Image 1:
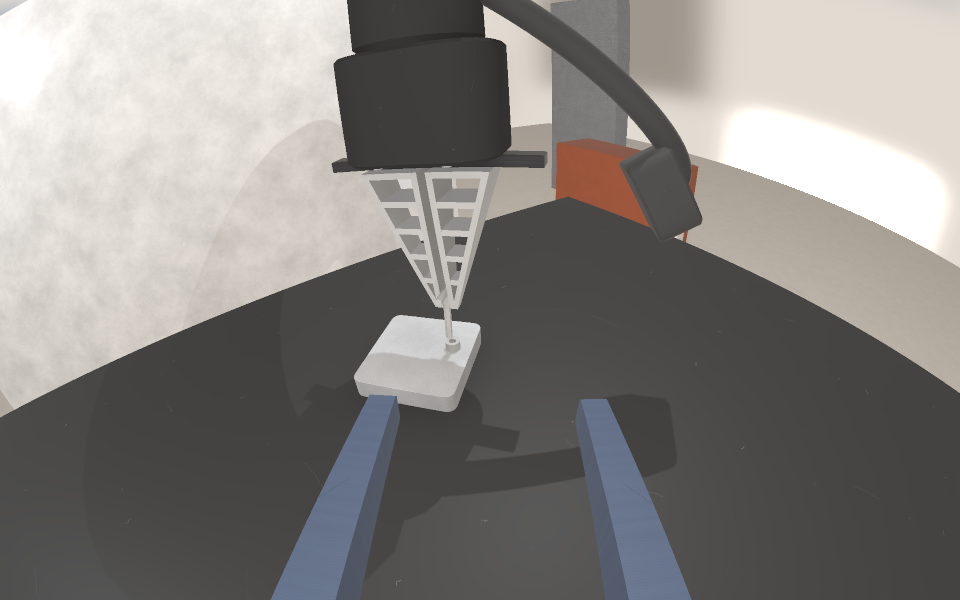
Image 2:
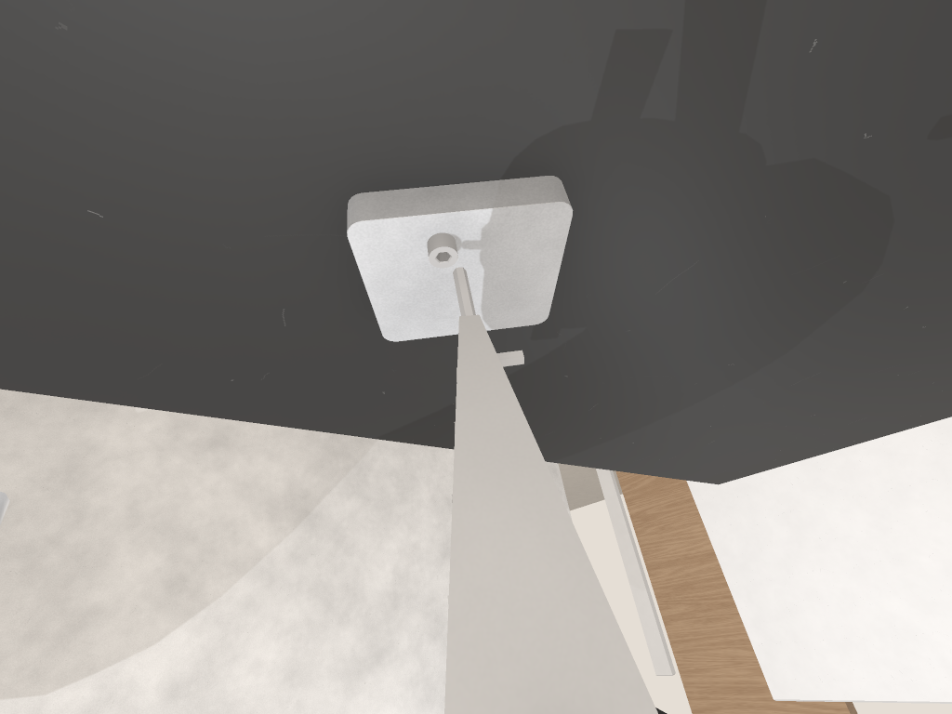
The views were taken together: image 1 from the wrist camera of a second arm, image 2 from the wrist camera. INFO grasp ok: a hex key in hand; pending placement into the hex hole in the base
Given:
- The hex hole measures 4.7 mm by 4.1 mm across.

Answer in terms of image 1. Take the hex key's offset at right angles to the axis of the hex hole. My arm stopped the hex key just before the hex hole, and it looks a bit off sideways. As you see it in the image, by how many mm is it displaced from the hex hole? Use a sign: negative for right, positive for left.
+1.7 mm

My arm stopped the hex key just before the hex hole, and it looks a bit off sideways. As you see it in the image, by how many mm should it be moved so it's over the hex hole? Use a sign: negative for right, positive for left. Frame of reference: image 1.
-1.7 mm

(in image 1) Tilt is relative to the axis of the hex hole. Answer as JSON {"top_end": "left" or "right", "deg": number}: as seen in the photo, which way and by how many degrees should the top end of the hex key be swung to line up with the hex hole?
{"top_end": "left", "deg": 1.9}

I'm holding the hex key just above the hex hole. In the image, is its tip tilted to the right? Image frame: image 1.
No

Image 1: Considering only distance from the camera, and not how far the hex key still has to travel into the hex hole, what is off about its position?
It is too close to the camera

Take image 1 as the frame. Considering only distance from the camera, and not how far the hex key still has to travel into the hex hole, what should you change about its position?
Move it farther from the camera

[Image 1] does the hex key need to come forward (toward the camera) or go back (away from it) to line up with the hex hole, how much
back, 4.0 mm

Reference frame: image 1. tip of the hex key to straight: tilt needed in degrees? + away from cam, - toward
-2.5°

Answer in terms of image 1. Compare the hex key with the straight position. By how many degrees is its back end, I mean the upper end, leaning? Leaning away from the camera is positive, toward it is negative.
-2.5°
